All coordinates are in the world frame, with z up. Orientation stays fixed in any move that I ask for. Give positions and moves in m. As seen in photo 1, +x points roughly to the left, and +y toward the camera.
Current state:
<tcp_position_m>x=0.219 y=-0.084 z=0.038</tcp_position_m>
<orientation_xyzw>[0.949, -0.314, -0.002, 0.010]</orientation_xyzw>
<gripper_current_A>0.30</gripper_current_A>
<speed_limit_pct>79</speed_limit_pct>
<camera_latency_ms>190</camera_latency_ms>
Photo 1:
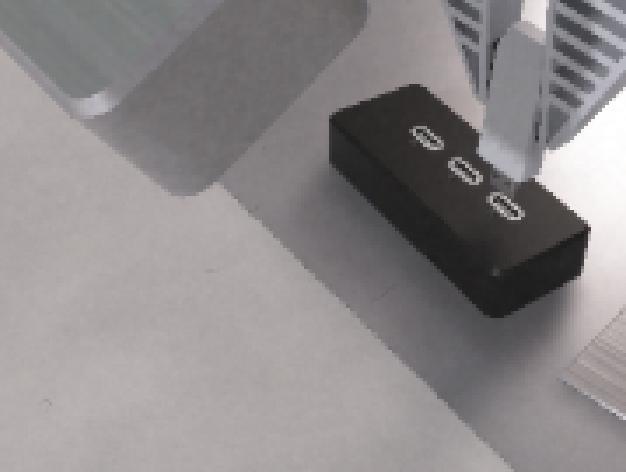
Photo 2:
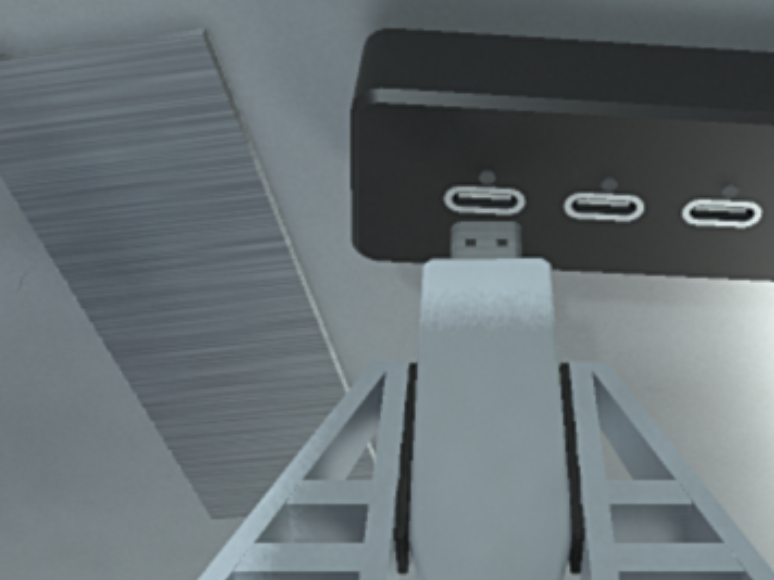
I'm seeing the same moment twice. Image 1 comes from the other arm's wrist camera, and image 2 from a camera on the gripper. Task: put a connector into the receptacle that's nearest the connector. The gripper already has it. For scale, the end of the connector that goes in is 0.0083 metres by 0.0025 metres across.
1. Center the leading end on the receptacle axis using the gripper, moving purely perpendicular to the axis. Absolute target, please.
x=0.218 y=-0.085 z=0.038
